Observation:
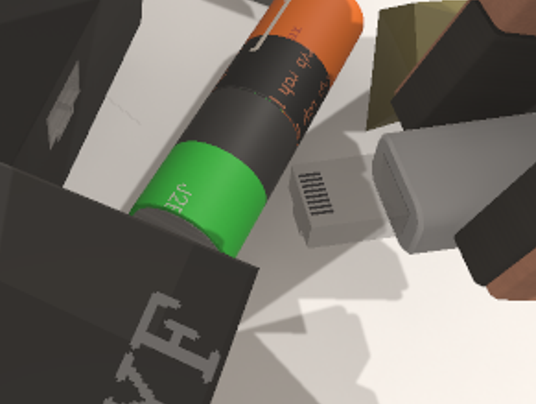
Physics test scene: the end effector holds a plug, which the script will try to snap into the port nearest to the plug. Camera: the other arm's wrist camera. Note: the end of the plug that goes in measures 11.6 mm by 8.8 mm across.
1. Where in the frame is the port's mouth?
[64, 104]

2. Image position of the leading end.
[299, 206]

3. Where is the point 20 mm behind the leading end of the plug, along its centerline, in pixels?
[424, 189]

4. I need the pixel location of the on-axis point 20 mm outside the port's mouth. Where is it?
[172, 137]

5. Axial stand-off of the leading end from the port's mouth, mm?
43 mm

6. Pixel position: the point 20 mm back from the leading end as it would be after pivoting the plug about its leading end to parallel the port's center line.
[429, 246]

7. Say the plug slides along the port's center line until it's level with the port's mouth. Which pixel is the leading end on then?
[53, 130]

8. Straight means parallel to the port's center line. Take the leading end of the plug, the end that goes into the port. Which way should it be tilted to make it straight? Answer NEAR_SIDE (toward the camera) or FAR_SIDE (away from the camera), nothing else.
FAR_SIDE

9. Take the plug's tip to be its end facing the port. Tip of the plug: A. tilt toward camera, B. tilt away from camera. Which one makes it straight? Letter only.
B

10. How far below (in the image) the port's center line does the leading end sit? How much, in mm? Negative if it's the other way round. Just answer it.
5

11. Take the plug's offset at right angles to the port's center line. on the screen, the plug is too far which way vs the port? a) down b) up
a

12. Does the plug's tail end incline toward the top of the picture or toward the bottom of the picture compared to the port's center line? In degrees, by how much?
25° up
